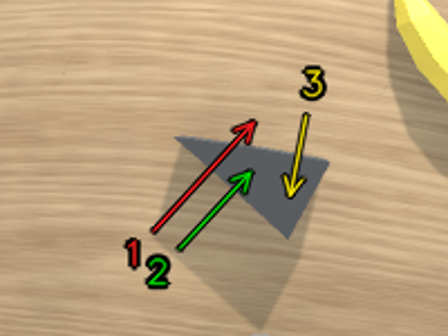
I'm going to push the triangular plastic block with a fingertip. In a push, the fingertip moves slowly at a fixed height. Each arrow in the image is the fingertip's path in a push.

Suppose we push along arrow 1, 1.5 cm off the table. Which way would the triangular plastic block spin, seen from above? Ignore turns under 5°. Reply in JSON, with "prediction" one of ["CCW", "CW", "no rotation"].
{"prediction": "CW"}
